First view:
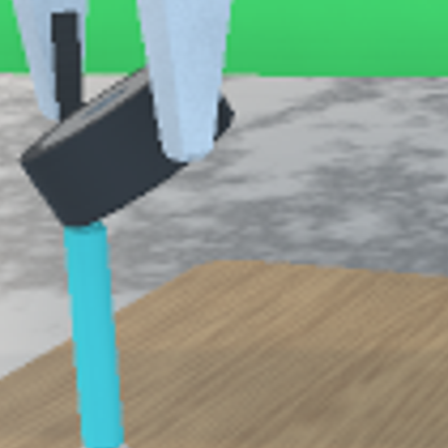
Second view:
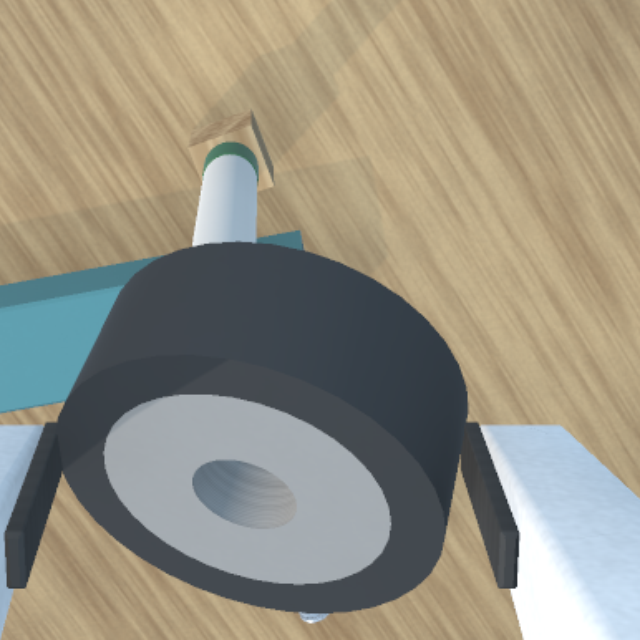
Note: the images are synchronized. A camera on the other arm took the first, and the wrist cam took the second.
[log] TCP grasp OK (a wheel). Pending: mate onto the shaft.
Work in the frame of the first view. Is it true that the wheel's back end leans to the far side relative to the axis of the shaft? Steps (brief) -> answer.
If it were straight, the wheel would be seen about 77° from end-on
It's seen about 81° from end-on
Its back end leans 81 - 77 = 4° to the far side, so its leading end points to the near side
=> yes

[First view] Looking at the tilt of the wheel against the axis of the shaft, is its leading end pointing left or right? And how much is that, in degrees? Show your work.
Leading end at (150, 172)
10 mm back along its center line: (114, 118)
If it were straight, that would be at (145, 108)
The difference has a component of 32.0 px left
At about 6.58 px/mm, that's 32.0 / 6.58 = 4.9 mm
Its back end leans asin(4.9 / 10) = 29° that way, so its leading end points right
=> 29° right

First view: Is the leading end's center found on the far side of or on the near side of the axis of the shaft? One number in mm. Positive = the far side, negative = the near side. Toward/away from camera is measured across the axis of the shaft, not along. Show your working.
The first view: leading end at (150, 172), shaft at (84, 221)
The second view: leading end at (285, 372), shaft at (208, 423)
Let g be the gap along the axis, d the offset away from the first view's camera, and s the offset to the right in the first view
s ≈ 10.8 mm
In the first view it looks 6.6 mm out along the axis: 0.97 g + 0.25 d - 0.01 s = 6.6
In the second view it looks 6.1 mm across the axis (right is positive): -0.93 d + 0.36 s = 6.1
Solving: g = 7.5 mm, d = -2.4 mm
=> -2.4
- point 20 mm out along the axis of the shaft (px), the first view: (73, 94)
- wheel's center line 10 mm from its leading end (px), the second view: (253, 466)
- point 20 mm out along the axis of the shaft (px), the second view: (198, 542)
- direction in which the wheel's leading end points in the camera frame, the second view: [0.27, -0.61, 0.74]
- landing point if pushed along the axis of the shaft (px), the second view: (283, 337)
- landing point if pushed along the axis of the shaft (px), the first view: (153, 220)

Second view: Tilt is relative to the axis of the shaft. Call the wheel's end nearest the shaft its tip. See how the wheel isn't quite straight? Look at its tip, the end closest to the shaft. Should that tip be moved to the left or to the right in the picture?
Left
